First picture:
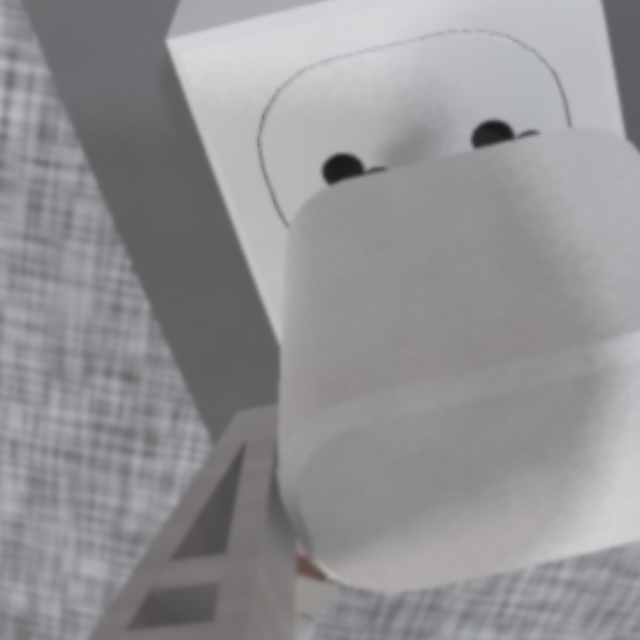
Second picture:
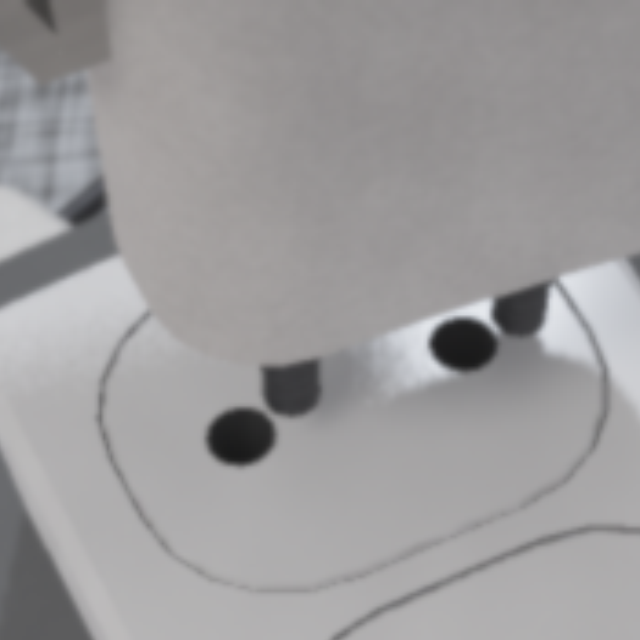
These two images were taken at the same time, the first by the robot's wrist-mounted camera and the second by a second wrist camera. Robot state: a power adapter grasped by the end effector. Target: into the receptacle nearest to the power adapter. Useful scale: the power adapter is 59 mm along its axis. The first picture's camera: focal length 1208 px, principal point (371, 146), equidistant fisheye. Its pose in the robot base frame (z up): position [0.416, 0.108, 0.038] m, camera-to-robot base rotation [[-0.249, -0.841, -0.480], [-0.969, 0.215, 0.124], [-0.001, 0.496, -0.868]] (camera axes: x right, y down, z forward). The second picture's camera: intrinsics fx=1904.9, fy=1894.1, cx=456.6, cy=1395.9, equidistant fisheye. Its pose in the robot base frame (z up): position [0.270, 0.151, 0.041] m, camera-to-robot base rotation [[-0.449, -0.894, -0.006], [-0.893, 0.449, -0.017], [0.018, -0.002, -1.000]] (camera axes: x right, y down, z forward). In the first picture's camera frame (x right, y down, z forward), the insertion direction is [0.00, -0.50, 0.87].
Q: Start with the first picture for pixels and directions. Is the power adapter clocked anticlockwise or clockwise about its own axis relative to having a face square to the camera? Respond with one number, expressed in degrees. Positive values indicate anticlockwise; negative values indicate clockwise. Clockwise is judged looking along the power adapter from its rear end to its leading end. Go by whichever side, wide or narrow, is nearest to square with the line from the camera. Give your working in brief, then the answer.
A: Across its leading end, its midline runs from (361, 184) to (546, 140)
Square to the camera, that would run from (361, 185) to (546, 139)
So it's rolled about 1° clockwise
Answer: -1

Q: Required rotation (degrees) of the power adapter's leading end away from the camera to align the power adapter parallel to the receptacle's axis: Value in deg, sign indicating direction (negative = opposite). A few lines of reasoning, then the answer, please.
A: If it were straight, the power adapter would be seen about 31° from end-on
It's seen about 27° from end-on
Its rear end leans 31 - 27 = 4° nearer to the camera, so its leading end points further from the camera
Answer: -4

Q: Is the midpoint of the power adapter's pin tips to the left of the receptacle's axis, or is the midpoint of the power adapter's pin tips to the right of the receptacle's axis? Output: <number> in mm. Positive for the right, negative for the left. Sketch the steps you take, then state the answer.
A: Leading end at (454, 162), receptacle at (417, 155)
Gap along the axis ≈ 2.6 mm
Pushed straight in, it lands at (453, 152)
Its miss has a component of 35.2 px to the right
Scale that way ≈ 8.11 px/mm
Offset = 35.2 / 8.11 = 4.3 mm
Answer: 4.3

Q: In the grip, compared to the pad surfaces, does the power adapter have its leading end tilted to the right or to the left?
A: Left
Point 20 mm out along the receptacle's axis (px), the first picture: (423, 247)
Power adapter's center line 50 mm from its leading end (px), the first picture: (516, 416)
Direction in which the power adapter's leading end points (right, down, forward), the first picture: [-0.05, -0.42, 0.90]
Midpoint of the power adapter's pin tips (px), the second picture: (406, 357)
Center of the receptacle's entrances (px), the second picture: (352, 388)
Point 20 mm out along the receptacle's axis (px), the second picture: (343, 247)
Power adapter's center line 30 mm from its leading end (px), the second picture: (418, 94)
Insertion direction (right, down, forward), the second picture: [-0.02, 0.00, 1.00]
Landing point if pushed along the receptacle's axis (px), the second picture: (406, 373)

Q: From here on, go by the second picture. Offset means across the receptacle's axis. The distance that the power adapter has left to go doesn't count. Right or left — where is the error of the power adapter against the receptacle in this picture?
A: Right
